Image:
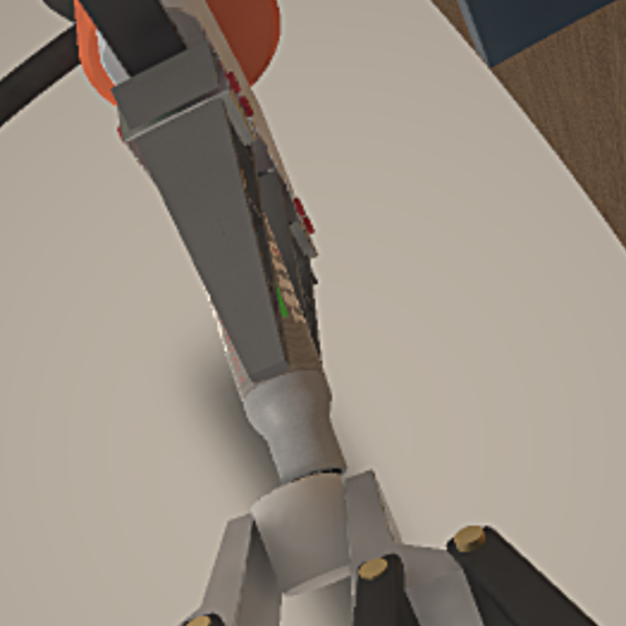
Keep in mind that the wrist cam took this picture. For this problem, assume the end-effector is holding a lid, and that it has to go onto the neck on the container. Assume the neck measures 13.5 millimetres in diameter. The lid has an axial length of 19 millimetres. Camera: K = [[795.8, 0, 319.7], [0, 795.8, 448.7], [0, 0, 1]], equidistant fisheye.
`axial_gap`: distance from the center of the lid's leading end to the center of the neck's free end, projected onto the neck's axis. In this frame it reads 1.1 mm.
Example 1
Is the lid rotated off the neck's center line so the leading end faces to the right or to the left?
Left
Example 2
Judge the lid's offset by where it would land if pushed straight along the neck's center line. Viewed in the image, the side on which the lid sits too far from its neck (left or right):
Left
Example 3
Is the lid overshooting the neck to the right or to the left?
left
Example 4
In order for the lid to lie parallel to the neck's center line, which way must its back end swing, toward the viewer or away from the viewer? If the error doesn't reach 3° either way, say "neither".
neither
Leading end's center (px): x=295, y=492
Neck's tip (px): x=316, y=479
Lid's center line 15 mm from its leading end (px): x=322, y=561
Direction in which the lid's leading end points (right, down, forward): [-0.36, -0.89, 0.27]
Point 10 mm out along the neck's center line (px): x=332, y=526
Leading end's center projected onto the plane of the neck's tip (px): x=293, y=487
